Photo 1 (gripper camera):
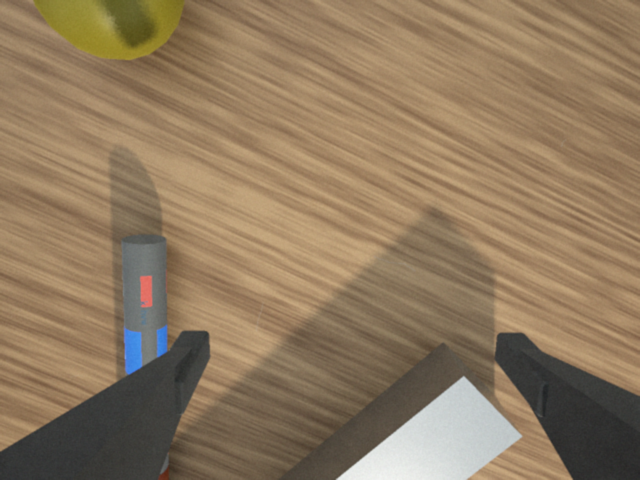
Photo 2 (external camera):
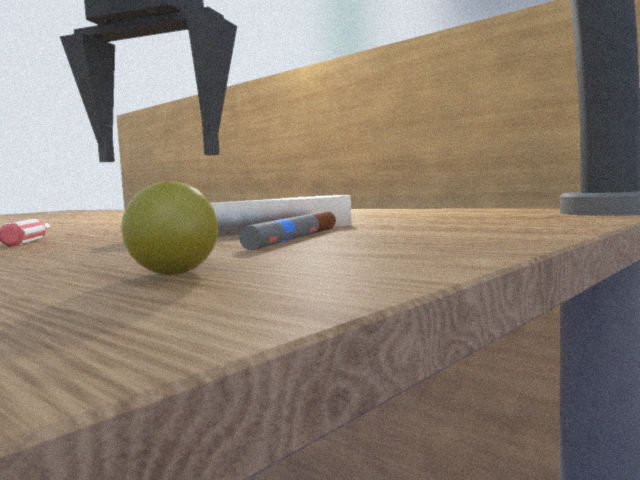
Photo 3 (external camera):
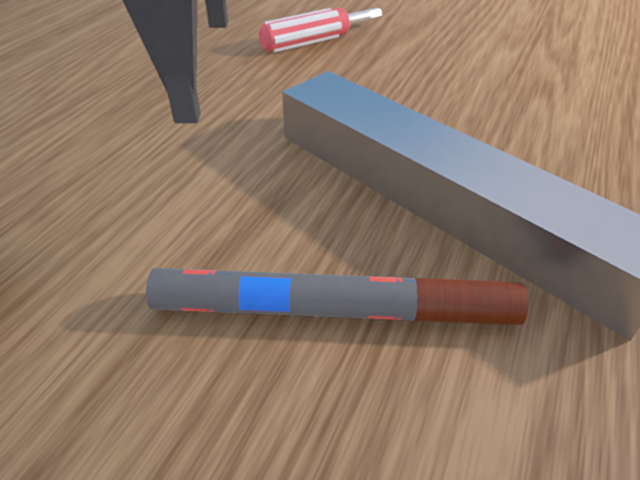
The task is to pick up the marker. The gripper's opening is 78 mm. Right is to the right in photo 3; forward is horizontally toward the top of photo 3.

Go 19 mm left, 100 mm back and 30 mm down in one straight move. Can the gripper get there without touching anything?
Yes
